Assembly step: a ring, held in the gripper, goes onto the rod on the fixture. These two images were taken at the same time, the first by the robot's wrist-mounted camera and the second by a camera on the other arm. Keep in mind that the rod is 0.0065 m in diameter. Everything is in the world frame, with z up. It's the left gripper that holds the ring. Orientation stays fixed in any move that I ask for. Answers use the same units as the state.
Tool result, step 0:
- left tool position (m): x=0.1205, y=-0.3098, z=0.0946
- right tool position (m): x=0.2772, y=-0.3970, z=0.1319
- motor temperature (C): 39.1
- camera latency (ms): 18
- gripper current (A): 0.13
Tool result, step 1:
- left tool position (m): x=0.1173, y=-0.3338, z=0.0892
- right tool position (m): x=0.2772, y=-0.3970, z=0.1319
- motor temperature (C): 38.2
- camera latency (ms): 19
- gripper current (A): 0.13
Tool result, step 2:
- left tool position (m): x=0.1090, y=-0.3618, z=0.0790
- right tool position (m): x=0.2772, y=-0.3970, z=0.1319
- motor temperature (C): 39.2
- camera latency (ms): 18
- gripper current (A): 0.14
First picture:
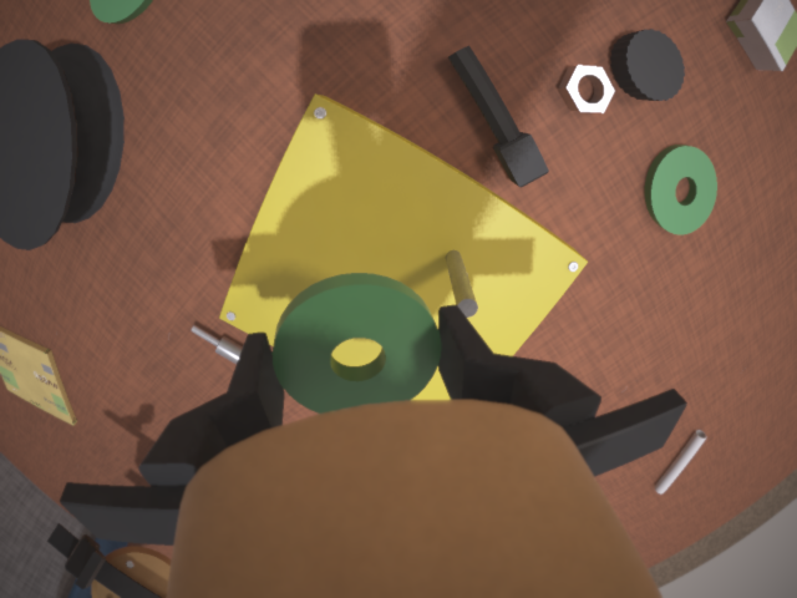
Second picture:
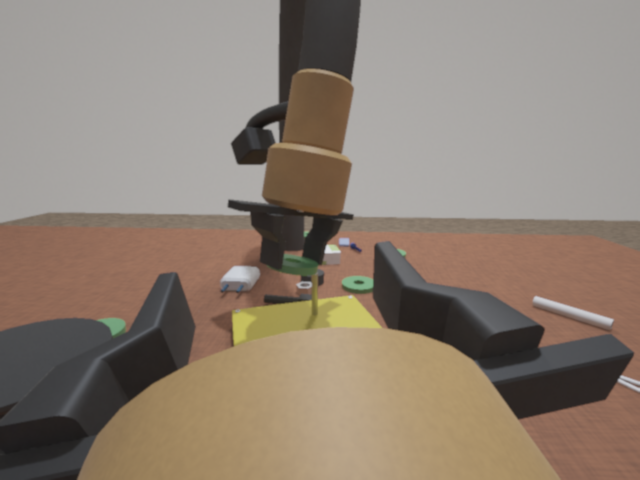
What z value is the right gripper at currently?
0.1319 m
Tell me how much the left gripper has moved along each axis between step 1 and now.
x=-0.0083, y=-0.0280, z=-0.0102
